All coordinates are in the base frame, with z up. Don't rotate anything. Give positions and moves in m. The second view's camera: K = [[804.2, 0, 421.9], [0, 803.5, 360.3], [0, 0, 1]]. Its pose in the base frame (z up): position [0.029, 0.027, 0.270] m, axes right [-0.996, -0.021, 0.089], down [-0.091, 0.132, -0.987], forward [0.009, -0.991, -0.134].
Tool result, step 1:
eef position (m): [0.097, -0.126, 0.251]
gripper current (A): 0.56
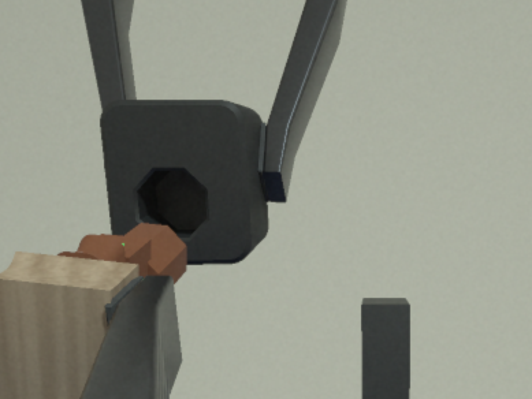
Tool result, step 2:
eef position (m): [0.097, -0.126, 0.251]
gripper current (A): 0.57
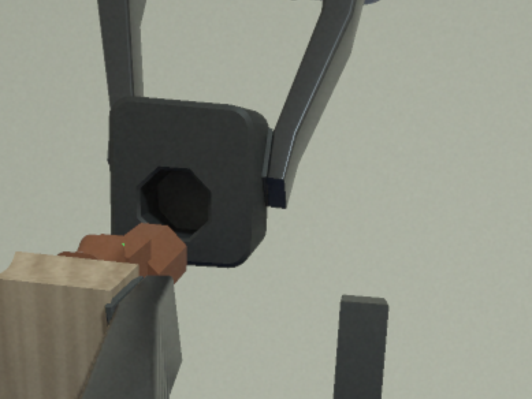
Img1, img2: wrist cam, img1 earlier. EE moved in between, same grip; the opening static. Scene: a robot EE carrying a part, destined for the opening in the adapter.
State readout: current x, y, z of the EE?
[0.097, -0.126, 0.251]
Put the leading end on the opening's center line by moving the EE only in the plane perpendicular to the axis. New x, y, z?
[0.097, -0.125, 0.262]
